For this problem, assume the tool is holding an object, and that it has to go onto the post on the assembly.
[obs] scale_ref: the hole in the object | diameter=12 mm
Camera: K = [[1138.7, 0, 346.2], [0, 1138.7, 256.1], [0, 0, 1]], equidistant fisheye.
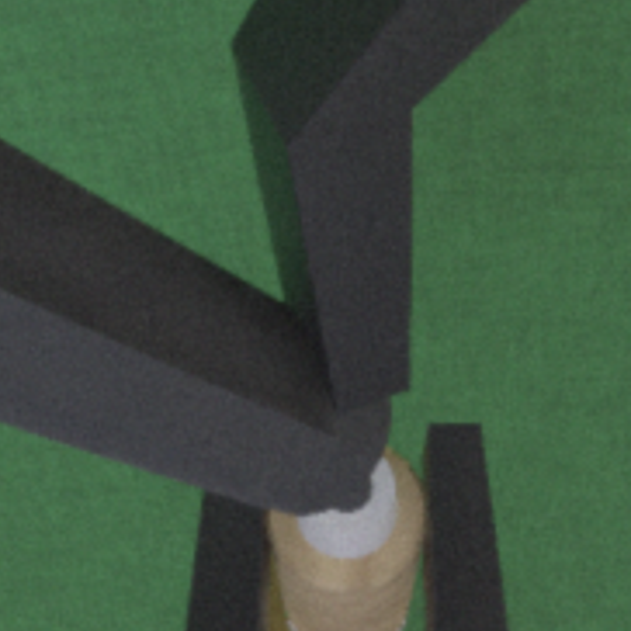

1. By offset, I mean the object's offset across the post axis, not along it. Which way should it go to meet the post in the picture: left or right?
Right
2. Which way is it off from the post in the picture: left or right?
Left
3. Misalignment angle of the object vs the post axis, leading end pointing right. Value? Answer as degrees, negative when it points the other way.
+30.9
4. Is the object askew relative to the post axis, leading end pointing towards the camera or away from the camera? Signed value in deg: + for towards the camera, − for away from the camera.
-4.3
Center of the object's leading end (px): (311, 425)
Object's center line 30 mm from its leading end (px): (50, 309)
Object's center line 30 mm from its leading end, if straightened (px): (297, 237)
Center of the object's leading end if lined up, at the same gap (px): (346, 414)
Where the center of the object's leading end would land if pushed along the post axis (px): (316, 480)
